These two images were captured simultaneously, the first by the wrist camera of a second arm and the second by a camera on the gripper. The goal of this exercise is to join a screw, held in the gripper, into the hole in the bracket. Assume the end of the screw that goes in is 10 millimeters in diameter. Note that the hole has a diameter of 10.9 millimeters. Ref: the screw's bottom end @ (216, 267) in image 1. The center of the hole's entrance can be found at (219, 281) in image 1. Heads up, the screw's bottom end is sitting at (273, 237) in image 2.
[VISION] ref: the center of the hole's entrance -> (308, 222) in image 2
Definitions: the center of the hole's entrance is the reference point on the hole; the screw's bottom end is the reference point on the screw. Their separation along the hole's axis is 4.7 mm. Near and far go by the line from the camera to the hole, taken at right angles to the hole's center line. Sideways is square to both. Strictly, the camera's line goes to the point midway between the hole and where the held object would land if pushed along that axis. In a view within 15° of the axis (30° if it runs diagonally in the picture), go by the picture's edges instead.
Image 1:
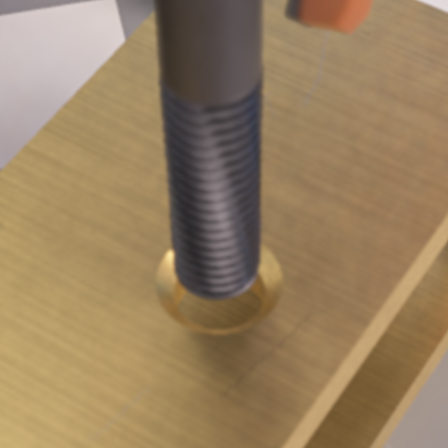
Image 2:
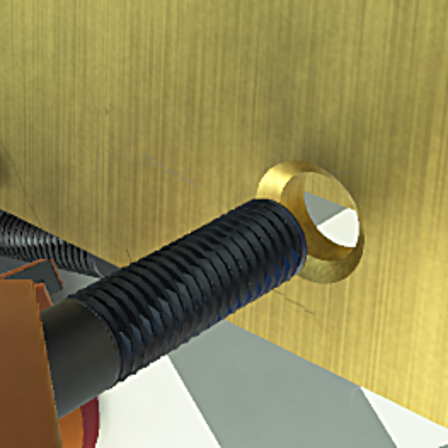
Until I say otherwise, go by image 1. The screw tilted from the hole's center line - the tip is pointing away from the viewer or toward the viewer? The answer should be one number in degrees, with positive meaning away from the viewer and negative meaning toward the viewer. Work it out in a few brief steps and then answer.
If it were straight, the screw would be seen about 37° from end-on
It's seen about 37° from end-on
Its back end leans 37 - 37 = 0°
=> 0
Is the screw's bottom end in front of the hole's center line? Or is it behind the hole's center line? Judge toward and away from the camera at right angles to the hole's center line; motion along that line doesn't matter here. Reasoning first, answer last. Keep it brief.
Image 1: tip at (216, 267), hole at (219, 281)
Image 2: tip at (273, 237), hole at (308, 222)
Let g be the gap along the axis, d the offset away from image 1's camera, and s the offset to the right in image 1
s ≈ -0.2 mm
In image 1 it looks 1.6 mm out along the axis: 0.59 g + 0.8 d = 1.6
In image 2 it looks 4.2 mm out along the axis: 0.67 g - 0.74 d + 0.11 s = 4.2
Solving: g = 4.7 mm, d = -1.5 mm
=> in front
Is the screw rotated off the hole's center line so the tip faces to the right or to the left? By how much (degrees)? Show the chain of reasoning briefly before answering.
Tip at (216, 267)
30 mm back along its center line: (210, 75)
If it were straight, that would be at (209, 75)
The difference has a component of 1.8 px to the right
At about 10.61 px/mm, that's 1.8 / 10.61 = 0.2 mm
Its back end leans asin(0.2 / 30) = 0° that way
=> 0°
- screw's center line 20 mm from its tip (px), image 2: (157, 303)
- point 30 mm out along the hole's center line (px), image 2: (133, 320)
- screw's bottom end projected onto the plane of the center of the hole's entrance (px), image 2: (298, 223)
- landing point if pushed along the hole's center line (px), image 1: (217, 292)
